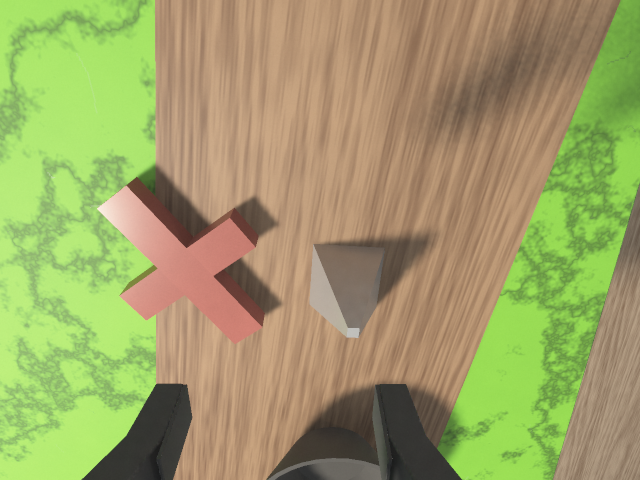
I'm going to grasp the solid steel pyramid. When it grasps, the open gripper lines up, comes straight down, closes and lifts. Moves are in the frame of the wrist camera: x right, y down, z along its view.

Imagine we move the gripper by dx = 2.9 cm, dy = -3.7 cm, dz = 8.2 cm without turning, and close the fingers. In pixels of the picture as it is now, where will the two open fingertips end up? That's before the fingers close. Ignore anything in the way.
(291, 273) and (408, 274)

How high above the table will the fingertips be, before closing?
3.8 cm

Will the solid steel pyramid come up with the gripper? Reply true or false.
false

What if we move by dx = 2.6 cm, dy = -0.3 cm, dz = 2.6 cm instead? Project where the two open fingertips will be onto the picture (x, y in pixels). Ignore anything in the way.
(275, 368) and (430, 368)

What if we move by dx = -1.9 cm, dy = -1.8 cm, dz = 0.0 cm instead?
(132, 347) and (316, 348)

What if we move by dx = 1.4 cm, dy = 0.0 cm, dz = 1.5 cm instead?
(239, 385) and (405, 385)

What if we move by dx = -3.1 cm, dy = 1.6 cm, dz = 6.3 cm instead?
(165, 385) and (293, 385)
